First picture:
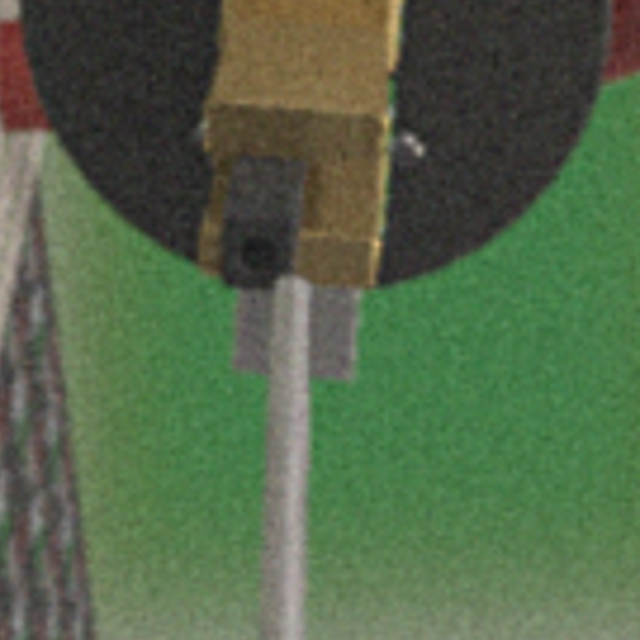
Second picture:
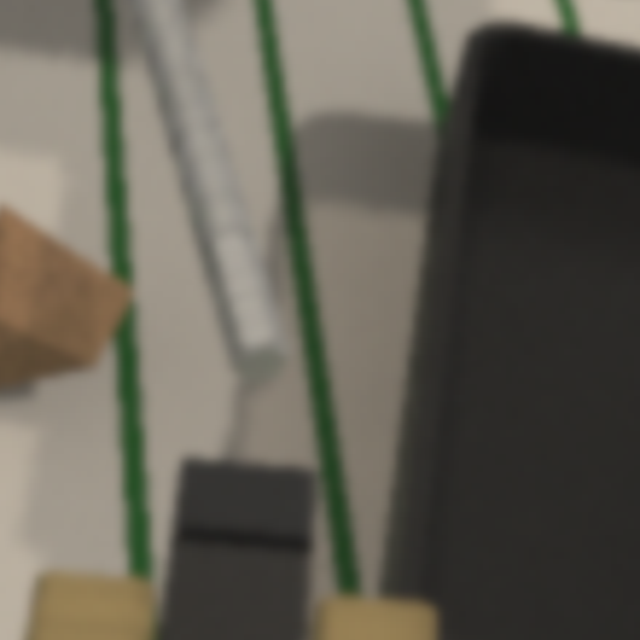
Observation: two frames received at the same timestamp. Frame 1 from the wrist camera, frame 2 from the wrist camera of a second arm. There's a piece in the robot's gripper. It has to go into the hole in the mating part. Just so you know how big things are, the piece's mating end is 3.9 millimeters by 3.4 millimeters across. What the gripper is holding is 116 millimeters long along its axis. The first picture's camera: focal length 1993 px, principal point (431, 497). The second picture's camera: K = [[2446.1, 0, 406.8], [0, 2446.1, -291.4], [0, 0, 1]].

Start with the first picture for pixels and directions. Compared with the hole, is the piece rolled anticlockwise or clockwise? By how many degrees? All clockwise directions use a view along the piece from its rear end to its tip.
Hard to tell from this view: somewhere between 18.0 degrees clockwise and 12.0 degrees anticlockwise. A closer look or another angle would help.
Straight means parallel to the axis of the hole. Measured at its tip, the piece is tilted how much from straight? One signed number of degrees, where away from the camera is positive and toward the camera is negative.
-17.1°
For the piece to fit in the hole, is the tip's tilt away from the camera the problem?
No
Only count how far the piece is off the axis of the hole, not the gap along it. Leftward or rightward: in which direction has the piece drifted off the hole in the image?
Rightward
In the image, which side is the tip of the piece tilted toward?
Left
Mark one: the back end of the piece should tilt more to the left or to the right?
left
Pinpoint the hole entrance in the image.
(257, 255)
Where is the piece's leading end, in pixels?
(291, 287)
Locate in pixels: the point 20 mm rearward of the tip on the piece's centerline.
(287, 428)
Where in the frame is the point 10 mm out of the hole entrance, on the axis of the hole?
(250, 294)
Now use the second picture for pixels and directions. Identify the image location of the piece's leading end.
(261, 364)
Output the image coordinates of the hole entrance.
(245, 502)
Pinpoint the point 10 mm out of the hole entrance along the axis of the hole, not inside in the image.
(257, 382)
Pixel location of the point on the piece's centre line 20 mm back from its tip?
(198, 148)
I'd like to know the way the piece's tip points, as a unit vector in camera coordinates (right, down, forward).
[0.27, 0.55, -0.79]
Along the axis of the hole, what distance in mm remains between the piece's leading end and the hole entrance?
7.7 mm
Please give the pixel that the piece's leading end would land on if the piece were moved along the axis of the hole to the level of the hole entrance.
(252, 457)
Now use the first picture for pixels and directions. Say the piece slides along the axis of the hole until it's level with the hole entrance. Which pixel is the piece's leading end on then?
(295, 257)
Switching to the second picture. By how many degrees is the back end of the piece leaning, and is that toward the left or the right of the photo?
17.3°, toward the left.
